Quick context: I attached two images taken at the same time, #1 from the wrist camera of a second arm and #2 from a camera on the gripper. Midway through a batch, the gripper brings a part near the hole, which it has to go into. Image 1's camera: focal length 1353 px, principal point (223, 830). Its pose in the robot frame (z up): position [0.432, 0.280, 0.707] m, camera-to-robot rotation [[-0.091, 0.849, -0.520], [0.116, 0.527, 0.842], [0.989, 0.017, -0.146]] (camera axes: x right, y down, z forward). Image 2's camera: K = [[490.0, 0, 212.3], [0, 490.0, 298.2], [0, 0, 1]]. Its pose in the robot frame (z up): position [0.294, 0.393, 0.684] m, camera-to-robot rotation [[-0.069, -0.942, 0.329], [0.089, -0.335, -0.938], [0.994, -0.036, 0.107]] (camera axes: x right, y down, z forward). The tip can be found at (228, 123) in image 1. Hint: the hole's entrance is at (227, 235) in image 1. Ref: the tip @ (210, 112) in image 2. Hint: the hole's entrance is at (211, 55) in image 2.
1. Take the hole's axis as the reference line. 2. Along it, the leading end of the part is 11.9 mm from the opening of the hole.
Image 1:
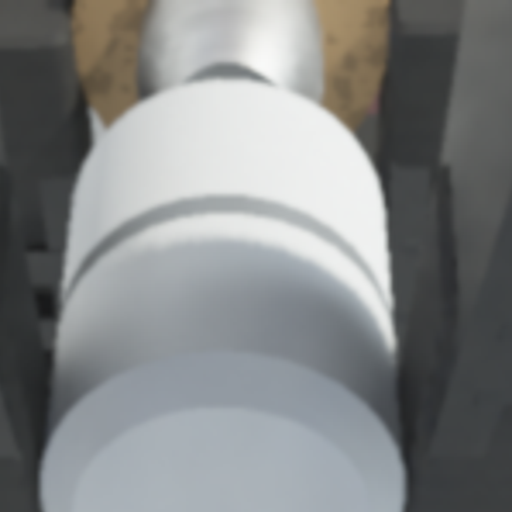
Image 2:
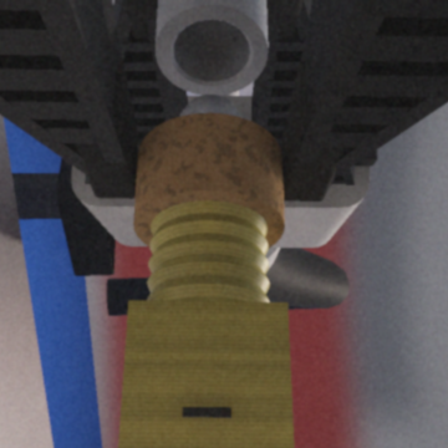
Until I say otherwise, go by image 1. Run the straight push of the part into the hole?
Yes. It's lined up and straight, so push it straight in.
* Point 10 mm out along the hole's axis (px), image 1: (229, 139)
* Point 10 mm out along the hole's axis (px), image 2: (211, 103)
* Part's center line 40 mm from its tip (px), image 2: (207, 360)
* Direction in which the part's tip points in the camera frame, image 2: [0.01, -0.94, 0.34]
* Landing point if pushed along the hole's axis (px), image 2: (211, 54)
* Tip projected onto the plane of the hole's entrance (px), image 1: (226, 237)

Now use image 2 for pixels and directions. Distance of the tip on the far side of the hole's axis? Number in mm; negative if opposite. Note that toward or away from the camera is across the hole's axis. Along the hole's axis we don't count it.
-0.1

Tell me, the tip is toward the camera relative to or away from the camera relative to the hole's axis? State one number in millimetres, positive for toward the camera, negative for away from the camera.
0.1
